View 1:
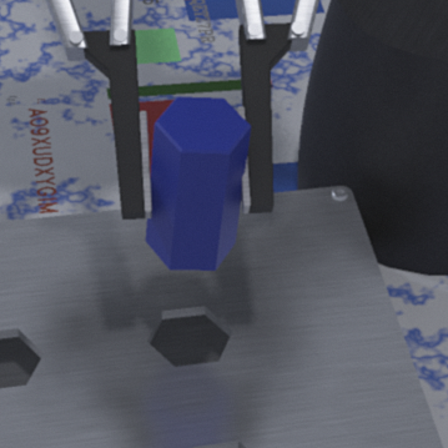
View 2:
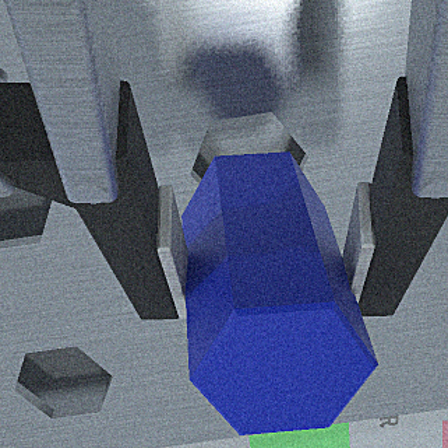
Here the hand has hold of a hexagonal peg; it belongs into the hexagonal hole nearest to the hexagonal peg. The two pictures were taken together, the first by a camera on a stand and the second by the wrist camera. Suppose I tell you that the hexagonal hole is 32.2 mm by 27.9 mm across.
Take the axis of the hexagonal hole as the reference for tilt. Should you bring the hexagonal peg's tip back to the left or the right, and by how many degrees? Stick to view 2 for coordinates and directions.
The right, 3°
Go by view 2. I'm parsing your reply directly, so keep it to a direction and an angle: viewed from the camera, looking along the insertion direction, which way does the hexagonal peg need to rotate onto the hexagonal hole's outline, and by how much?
counterclockwise 7°
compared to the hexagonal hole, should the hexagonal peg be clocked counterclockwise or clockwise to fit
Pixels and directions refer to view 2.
counterclockwise
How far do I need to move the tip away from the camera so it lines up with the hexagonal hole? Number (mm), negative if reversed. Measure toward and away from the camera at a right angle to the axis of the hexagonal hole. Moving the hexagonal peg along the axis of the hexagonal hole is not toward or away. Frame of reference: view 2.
8.3
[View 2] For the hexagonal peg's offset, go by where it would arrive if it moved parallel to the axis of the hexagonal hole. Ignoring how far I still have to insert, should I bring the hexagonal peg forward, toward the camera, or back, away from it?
I should bring it back.
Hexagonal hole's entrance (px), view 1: (190, 336)
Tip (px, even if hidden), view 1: (190, 243)
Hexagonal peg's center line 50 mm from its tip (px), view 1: (201, 137)
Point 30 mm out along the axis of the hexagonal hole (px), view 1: (191, 279)
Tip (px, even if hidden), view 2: (253, 209)
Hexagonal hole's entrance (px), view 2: (249, 165)
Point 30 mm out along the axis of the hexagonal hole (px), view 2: (253, 221)
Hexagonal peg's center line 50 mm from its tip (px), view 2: (281, 352)
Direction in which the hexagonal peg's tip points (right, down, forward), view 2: [-0.11, -0.58, 0.81]
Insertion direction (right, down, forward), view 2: [-0.05, -0.57, 0.82]
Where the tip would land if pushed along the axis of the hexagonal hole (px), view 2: (248, 136)
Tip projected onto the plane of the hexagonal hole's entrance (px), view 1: (188, 319)
